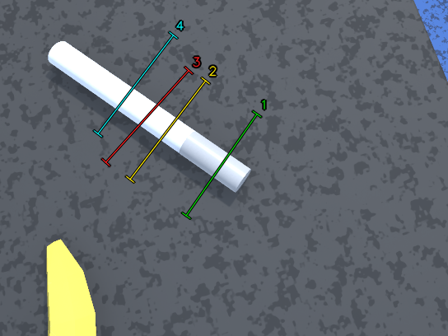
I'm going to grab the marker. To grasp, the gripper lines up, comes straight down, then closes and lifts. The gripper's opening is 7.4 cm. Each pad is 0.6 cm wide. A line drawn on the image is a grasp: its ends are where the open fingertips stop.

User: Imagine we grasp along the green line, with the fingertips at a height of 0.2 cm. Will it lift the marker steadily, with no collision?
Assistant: Yes
